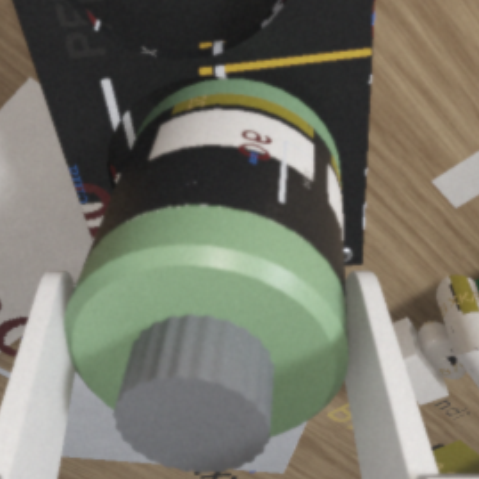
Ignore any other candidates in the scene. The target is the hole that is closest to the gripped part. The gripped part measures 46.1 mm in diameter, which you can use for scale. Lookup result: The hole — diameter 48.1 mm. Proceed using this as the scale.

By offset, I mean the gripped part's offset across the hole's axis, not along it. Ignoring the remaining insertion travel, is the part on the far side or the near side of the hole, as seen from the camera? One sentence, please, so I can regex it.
It is on the near side.

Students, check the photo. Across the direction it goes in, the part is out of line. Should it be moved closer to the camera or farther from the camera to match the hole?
Farther

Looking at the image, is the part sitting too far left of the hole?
No

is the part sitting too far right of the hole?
yes

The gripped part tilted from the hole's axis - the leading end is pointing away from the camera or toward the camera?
away

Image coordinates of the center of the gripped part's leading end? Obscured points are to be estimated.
[234, 172]

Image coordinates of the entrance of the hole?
[211, 171]

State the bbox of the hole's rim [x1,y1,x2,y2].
[107, 76, 314, 247]

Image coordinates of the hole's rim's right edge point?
[315, 168]

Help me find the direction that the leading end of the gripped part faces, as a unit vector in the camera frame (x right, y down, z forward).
[0.12, -0.65, 0.75]

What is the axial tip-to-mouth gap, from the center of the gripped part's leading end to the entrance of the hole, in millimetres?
5

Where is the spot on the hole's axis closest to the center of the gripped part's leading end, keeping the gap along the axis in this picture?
[211, 184]

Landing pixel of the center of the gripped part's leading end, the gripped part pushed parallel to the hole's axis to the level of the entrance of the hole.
[233, 159]

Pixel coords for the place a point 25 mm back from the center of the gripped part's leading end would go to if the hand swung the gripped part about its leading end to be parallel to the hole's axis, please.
[237, 248]

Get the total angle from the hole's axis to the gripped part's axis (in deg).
8
